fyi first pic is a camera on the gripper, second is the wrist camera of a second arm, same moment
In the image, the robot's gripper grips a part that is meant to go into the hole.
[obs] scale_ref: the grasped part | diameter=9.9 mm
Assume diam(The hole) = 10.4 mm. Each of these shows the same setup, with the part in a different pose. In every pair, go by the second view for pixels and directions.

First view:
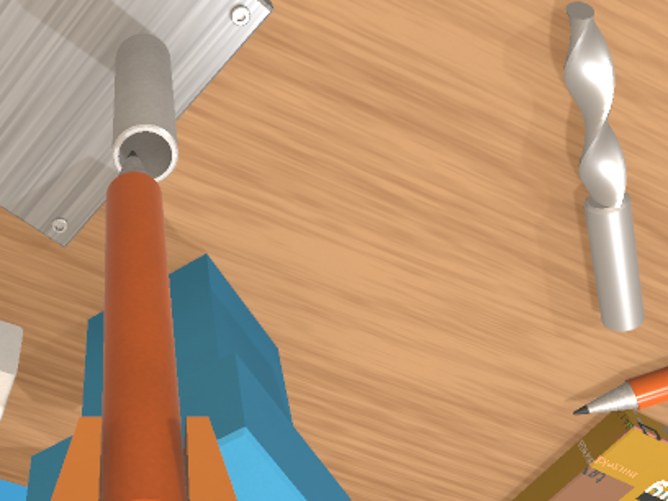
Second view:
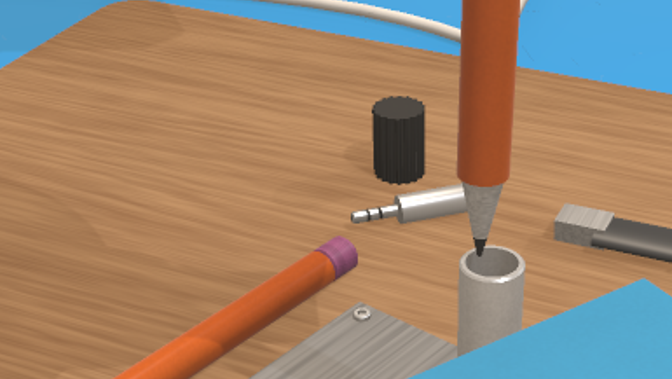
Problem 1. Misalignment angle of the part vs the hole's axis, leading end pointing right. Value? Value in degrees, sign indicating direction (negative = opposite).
-1
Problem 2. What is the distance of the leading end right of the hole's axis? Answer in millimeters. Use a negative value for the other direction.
-2.5
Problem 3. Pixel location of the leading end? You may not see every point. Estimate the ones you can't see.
(479, 255)
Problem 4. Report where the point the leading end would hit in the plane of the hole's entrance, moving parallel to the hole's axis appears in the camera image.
(479, 259)
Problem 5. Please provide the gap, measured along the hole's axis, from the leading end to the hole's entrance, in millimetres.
0.9

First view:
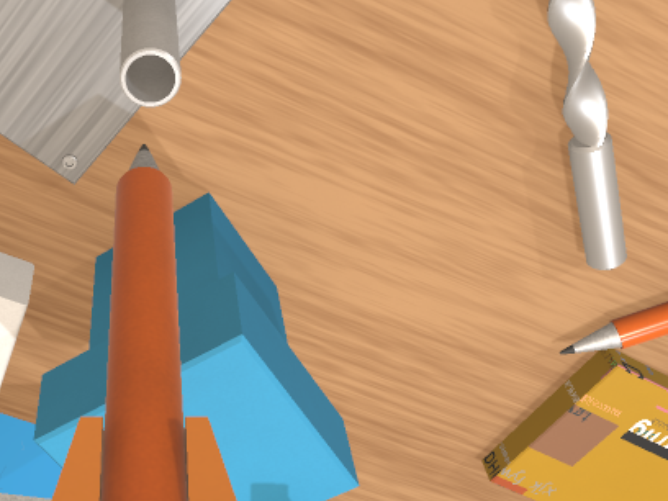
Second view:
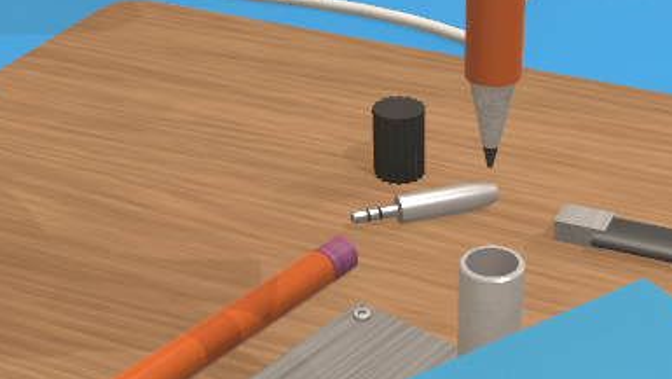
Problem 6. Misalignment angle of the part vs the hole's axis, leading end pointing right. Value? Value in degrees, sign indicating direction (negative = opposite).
0
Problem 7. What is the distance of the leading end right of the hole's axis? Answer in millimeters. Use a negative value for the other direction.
-1.0
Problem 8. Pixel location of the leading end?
(489, 166)
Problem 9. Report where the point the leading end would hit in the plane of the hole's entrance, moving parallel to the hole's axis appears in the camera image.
(486, 273)
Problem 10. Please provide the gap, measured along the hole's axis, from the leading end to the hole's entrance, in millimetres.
22.8
